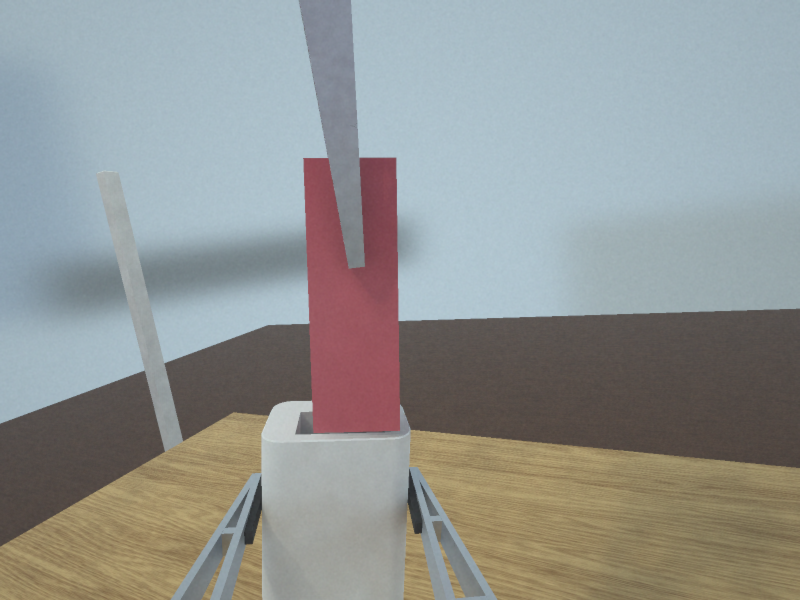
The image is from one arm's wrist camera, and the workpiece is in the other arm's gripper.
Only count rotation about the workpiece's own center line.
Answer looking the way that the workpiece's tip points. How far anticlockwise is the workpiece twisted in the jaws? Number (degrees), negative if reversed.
-6
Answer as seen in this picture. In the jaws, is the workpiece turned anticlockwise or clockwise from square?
clockwise
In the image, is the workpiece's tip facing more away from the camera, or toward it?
away
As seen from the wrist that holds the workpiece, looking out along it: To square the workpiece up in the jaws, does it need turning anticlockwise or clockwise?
anticlockwise
